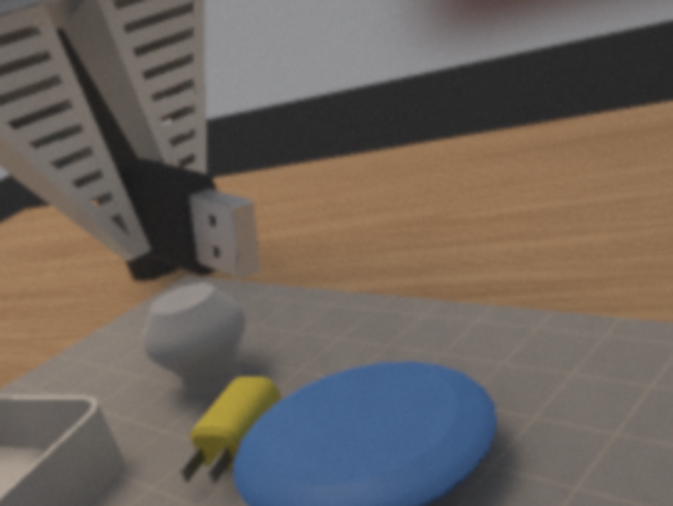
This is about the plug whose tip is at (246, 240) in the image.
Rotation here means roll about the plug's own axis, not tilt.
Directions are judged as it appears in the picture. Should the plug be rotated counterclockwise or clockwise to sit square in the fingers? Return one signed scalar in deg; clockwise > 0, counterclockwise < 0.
-9.8
